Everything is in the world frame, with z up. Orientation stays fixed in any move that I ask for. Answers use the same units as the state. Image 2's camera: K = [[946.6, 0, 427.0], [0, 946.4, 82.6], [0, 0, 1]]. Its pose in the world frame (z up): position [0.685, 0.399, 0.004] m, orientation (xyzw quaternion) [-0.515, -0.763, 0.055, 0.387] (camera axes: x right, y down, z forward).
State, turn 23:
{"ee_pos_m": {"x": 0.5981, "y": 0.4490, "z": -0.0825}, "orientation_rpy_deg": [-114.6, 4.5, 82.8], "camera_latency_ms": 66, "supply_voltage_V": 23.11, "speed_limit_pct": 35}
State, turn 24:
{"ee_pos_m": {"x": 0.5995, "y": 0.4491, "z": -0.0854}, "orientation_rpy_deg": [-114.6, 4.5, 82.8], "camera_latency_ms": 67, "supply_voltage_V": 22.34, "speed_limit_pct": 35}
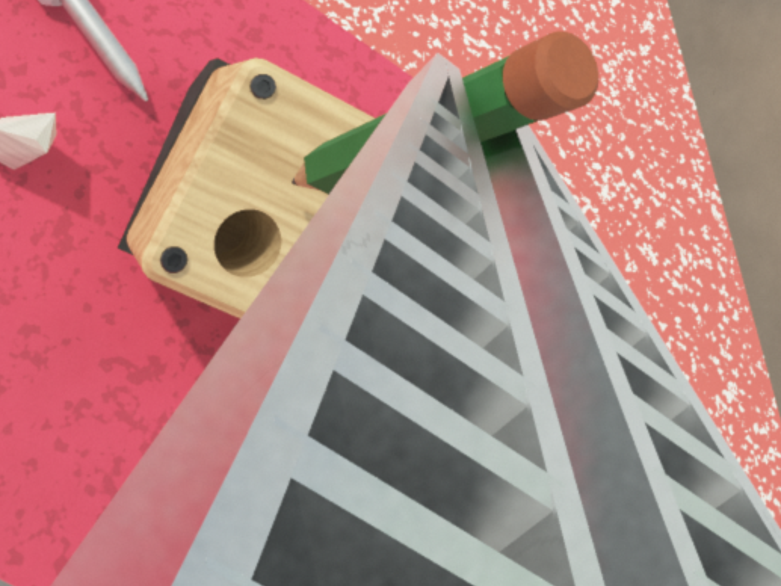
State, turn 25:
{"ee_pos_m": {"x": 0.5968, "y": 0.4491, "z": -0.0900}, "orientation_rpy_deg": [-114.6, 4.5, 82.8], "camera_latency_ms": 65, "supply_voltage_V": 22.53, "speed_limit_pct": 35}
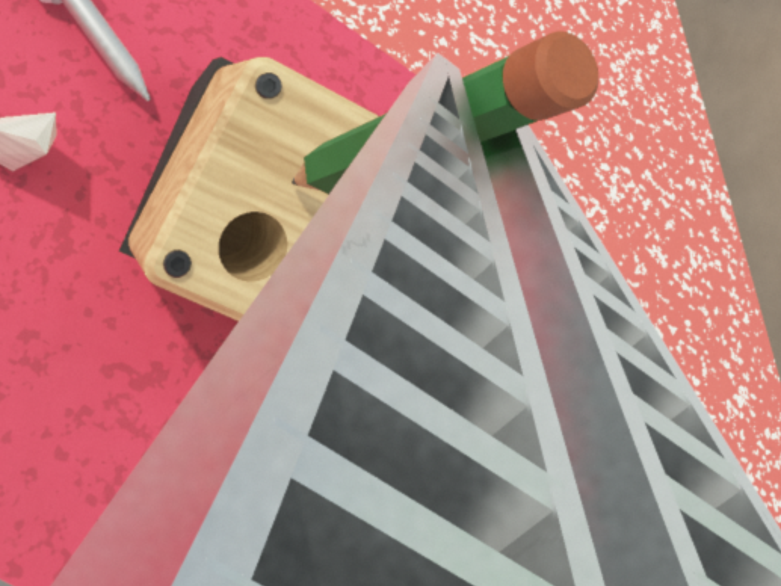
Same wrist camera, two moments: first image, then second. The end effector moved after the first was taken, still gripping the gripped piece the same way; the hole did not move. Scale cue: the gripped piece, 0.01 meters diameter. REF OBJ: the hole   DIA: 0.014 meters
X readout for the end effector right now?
0.5968 m
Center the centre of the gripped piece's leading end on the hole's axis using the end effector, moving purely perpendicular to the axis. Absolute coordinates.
{"x": 0.6095, "y": 0.4480, "z": -0.0976}
